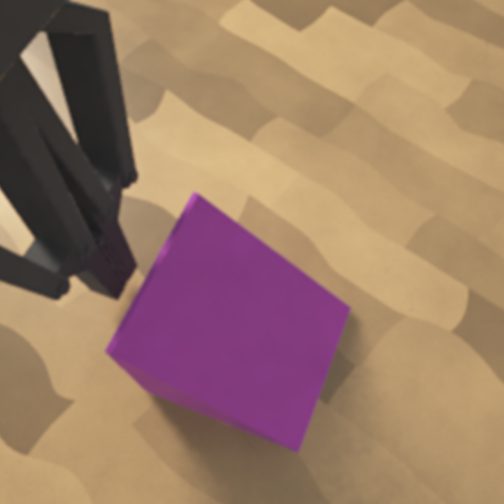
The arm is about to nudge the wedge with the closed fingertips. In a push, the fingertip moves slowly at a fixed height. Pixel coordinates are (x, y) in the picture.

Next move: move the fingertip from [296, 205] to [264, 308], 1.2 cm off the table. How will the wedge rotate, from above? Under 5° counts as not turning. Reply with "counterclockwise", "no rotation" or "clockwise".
clockwise
